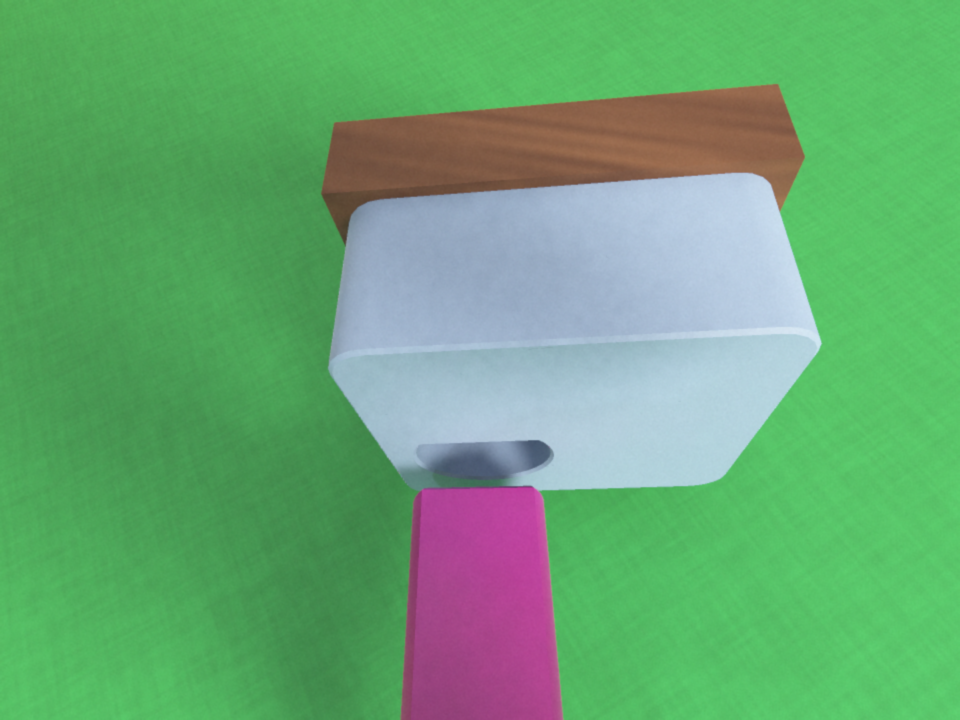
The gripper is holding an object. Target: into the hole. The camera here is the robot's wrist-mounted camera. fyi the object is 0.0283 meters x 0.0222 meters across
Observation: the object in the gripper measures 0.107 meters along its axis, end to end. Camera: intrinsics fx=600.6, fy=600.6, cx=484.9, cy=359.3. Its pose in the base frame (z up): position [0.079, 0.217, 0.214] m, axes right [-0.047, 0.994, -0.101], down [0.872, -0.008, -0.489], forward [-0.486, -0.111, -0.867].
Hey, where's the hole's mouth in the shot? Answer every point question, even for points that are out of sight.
[483, 457]
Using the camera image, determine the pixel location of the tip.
[478, 502]
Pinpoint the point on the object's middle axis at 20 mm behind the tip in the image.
[479, 595]
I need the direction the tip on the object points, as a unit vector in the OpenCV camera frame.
[-0.02, -0.77, 0.63]
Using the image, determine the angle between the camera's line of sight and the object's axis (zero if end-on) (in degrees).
64.1
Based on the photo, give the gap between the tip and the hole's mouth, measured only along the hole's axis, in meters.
0.0077
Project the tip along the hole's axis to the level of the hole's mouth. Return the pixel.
[478, 468]
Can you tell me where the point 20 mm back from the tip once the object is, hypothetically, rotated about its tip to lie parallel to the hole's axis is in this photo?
[477, 600]
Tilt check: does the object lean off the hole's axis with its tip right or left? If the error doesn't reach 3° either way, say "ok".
ok
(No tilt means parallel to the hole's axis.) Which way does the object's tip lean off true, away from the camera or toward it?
Away
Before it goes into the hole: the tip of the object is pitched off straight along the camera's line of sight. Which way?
Away from the lens
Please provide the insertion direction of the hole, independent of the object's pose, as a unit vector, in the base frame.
[-1.00, -0.05, 0.00]
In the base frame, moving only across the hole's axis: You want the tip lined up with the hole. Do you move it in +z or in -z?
+z
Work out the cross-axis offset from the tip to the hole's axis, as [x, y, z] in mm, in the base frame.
[-0.1, 1.8, 6.6]
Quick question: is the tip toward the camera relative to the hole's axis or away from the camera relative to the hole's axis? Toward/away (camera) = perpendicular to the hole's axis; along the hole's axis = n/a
Away
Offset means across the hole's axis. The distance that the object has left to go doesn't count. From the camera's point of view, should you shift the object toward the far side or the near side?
The near side
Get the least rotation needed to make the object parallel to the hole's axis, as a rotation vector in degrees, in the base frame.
[0, 10, -2]
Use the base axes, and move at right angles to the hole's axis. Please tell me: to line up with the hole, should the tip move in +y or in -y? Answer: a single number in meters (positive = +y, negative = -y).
0.0018
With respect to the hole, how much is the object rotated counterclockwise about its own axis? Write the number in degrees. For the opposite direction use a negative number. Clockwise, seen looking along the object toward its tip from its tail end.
-5.8
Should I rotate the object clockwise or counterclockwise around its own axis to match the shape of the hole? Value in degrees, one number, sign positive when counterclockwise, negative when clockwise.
5.8
